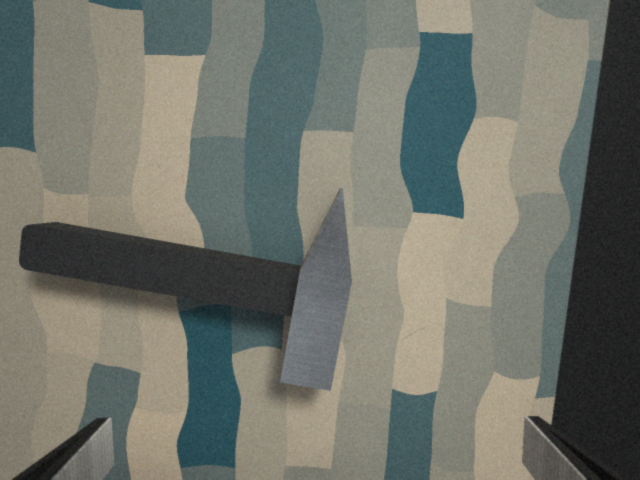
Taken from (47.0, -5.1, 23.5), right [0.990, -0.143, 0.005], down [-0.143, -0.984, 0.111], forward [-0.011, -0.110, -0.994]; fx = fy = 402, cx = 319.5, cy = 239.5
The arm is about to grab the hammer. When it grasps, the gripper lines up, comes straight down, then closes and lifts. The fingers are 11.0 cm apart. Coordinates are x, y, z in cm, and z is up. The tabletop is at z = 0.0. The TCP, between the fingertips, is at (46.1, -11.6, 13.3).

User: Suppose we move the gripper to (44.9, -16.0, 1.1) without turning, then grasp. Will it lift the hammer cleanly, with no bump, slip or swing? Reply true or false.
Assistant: false

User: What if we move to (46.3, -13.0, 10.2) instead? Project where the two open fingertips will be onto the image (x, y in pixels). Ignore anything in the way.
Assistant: (172, 424) and (485, 423)

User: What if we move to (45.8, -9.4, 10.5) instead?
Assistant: (133, 330) and (464, 329)

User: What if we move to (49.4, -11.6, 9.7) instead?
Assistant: (254, 366) and (562, 365)

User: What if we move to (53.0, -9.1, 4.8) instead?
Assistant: (338, 261) and (571, 261)

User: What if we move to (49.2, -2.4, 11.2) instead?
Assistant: (189, 93) and (561, 93)

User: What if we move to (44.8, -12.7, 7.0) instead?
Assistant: (163, 379) and (420, 378)
